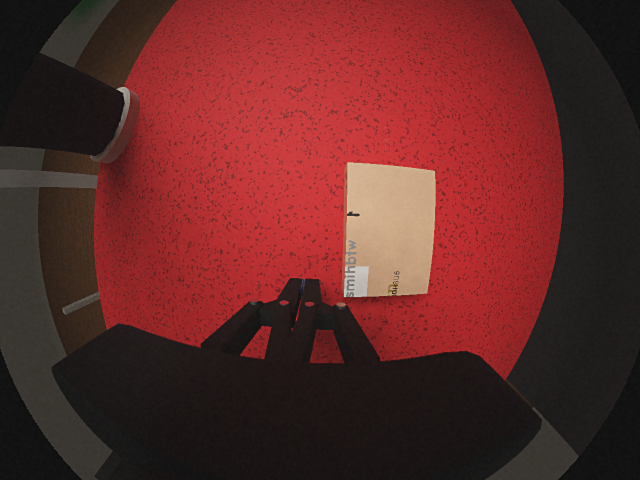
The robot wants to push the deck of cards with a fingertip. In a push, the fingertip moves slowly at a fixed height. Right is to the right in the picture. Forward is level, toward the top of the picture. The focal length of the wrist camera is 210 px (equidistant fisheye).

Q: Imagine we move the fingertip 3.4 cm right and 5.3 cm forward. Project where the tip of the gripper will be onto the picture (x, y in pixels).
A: [353, 209]

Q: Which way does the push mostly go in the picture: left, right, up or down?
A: up

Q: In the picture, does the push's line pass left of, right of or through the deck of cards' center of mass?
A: Left of it

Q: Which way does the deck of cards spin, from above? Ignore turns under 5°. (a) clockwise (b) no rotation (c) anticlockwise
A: a

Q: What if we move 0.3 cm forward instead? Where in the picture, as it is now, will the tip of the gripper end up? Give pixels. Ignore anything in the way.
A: [304, 279]

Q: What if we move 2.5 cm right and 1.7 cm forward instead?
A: [340, 260]

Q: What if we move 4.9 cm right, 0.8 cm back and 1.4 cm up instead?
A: [376, 301]
